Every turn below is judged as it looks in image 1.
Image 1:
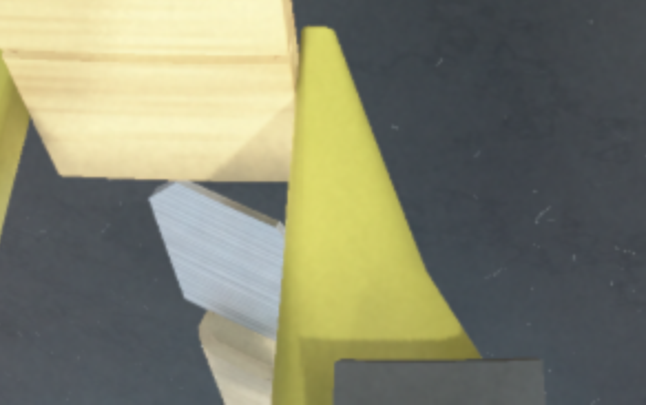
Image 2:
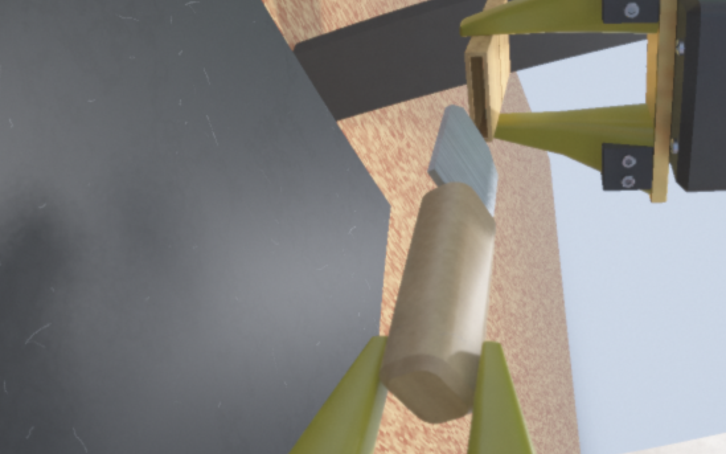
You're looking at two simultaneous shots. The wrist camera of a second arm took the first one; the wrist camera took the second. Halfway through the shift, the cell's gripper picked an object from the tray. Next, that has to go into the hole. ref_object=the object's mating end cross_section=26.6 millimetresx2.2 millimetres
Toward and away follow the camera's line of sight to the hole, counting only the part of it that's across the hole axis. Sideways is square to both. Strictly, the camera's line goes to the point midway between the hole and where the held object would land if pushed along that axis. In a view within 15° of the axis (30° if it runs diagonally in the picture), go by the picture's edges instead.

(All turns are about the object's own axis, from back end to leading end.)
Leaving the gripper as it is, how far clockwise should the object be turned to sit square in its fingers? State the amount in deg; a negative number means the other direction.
-26
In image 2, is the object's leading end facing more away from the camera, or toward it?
Away
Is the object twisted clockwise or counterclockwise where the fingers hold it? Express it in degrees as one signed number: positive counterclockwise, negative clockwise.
-26
